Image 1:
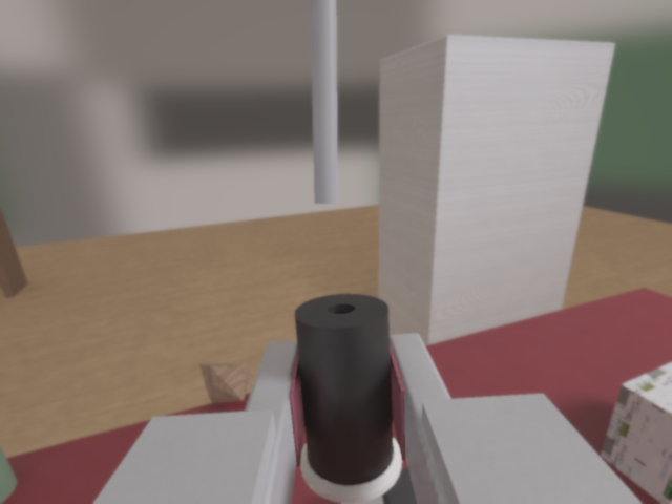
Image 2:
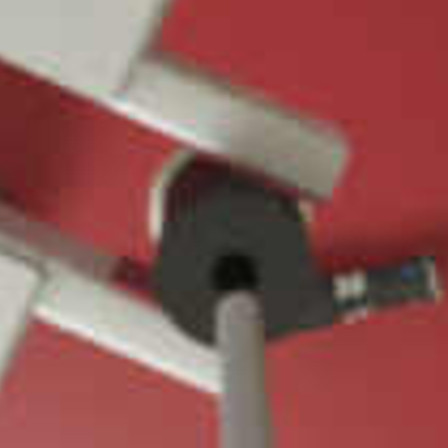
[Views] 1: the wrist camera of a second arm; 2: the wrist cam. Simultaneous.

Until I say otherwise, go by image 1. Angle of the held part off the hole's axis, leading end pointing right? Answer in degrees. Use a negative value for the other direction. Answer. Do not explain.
-3
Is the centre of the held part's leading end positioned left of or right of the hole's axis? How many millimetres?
Left, 1.6 mm
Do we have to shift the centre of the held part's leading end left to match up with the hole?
No
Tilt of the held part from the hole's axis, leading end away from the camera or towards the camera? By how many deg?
Towards, 2°
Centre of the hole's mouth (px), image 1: (341, 308)
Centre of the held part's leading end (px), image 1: (325, 203)
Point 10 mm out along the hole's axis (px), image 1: (338, 257)
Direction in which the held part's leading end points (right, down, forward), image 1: [0.01, 0.98, 0.17]
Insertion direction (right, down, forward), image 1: [0.06, 0.98, 0.20]
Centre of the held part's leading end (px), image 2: (239, 312)
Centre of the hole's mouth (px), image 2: (235, 275)
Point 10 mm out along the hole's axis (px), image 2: (236, 300)
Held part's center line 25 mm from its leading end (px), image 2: (247, 422)
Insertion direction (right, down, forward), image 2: [-0.04, -0.27, 0.96]
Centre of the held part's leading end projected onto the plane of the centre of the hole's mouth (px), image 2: (235, 259)
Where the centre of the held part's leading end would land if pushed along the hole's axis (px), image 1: (333, 310)
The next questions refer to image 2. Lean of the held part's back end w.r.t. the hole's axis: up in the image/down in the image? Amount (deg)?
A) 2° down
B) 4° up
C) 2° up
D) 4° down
D
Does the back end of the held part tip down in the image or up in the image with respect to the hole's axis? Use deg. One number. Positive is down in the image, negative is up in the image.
4
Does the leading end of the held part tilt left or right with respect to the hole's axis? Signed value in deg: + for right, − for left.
0
